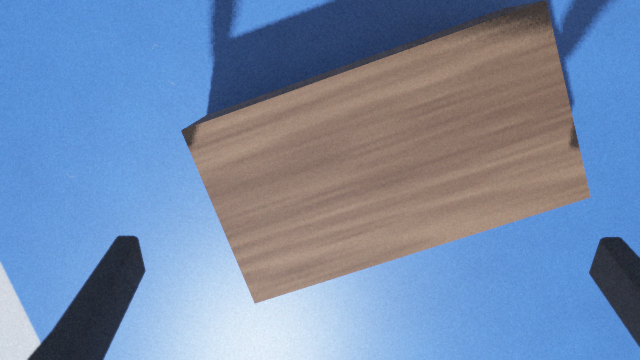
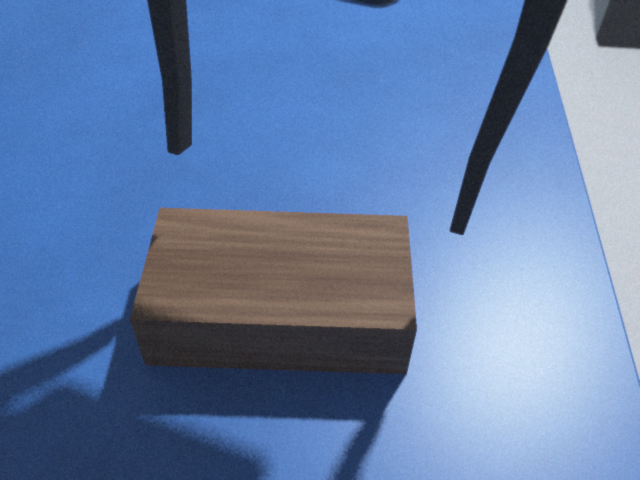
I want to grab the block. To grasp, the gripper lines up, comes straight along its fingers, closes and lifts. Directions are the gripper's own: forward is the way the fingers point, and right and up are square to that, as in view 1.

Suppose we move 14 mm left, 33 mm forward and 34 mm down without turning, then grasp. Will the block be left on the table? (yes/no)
yes
